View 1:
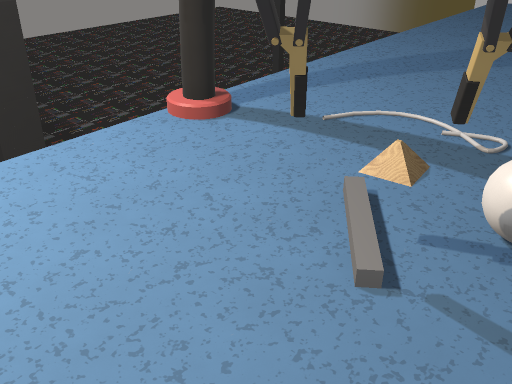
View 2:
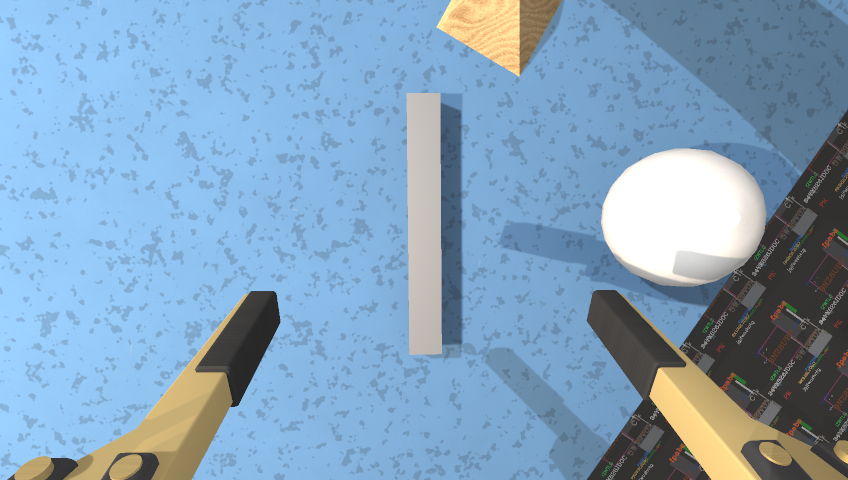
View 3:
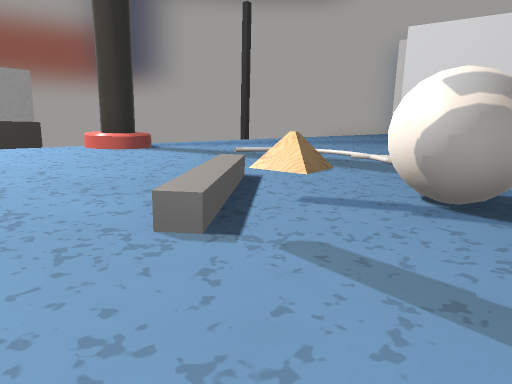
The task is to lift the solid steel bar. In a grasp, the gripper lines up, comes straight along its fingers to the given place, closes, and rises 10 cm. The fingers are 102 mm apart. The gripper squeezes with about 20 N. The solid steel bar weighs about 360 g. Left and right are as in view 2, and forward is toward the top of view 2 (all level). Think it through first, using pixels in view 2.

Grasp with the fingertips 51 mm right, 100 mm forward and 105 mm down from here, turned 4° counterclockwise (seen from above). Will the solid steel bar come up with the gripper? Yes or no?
Open fingertips: (423, 101) and (594, 93)
Their height above the table: 9 mm
Way in: a finger hits the solid steel bar at (412, 113).
Answer: No
